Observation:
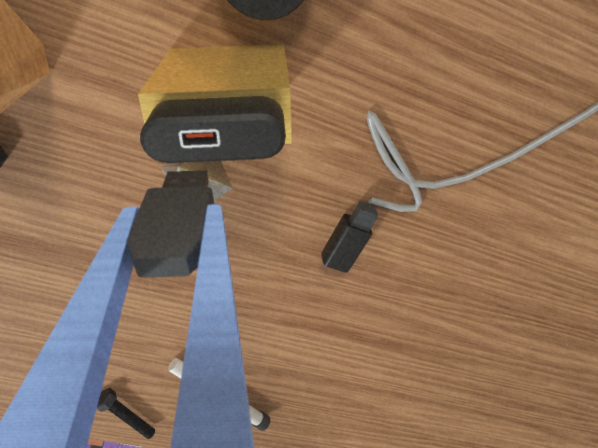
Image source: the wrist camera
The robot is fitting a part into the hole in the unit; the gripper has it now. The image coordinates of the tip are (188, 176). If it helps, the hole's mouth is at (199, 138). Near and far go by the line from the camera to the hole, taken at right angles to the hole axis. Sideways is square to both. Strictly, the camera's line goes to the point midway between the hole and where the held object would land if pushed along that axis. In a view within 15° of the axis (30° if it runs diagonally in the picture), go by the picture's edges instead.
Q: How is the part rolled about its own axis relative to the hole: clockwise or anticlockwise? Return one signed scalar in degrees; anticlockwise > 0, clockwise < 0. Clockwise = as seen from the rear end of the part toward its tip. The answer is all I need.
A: 0
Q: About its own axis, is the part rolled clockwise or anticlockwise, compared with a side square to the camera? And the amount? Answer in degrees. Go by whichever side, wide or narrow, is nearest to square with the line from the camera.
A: 23° anticlockwise
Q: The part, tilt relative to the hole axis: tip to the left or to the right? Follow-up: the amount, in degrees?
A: 0°
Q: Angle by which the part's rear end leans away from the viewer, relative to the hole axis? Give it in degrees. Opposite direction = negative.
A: 5
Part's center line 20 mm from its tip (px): (176, 216)
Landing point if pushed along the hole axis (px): (199, 138)
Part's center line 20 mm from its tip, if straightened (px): (178, 212)
